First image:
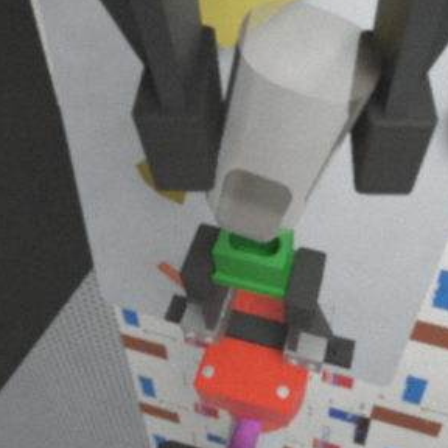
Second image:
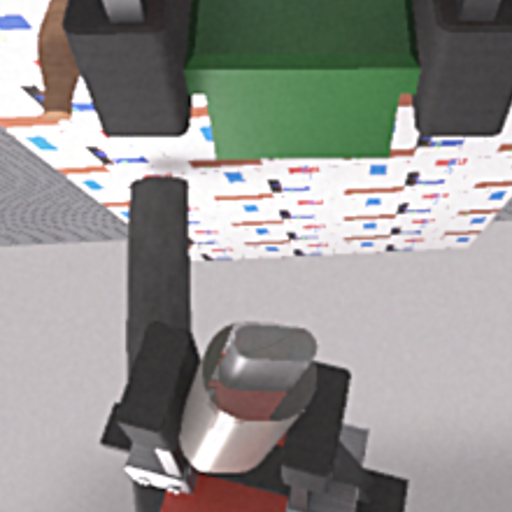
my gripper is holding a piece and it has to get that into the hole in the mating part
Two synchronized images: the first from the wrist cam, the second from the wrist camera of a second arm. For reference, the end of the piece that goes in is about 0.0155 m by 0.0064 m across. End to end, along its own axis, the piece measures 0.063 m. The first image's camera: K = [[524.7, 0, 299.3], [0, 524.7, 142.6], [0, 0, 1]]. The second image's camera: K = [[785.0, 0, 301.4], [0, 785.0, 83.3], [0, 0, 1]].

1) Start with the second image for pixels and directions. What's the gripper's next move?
Tilt the piece's back end 13° right, pivoting on its leading end. Shift the piece 5.7 mm right and 17.9 mm farther from the camera. Then slide it straight in.

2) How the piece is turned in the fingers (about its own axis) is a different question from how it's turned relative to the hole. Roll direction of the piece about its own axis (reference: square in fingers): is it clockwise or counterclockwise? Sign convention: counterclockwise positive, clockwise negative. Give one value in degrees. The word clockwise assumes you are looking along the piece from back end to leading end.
-15
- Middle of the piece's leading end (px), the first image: [245, 224]
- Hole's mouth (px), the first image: [254, 240]
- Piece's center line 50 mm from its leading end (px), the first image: [291, 99]
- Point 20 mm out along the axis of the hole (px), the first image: [251, 209]
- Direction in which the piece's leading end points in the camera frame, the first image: [-0.24, 0.55, 0.80]
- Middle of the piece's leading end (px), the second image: [275, 343]
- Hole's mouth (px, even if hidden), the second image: [302, 116]
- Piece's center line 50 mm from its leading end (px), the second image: [233, 415]
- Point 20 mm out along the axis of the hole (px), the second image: [302, 184]
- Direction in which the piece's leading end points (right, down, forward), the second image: [0.22, -0.59, -0.78]
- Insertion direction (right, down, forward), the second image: [0.00, -0.60, -0.80]
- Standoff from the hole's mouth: 44.4 mm
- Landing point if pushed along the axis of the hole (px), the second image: [265, 231]
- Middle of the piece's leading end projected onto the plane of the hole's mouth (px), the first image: [252, 294]

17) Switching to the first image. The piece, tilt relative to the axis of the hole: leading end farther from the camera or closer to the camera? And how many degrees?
Farther, 5°

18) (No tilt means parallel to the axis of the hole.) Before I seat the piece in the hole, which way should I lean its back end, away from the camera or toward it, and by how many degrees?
Away from the camera, by 5 degrees.
